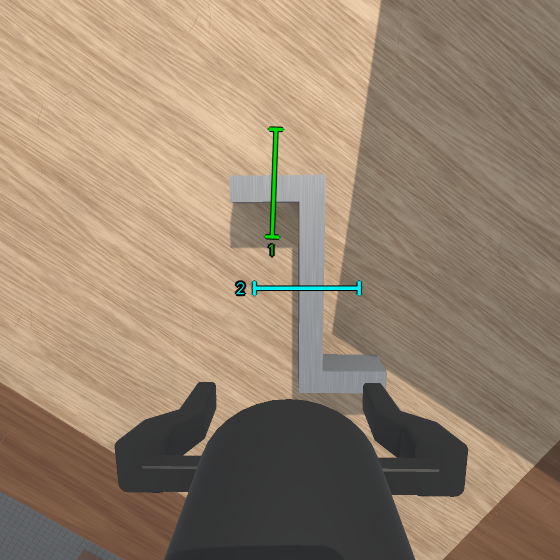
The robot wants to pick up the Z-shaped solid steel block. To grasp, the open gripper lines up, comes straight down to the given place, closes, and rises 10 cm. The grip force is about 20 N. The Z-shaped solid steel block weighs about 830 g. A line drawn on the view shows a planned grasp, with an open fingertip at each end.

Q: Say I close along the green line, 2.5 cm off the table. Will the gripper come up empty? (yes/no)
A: yes
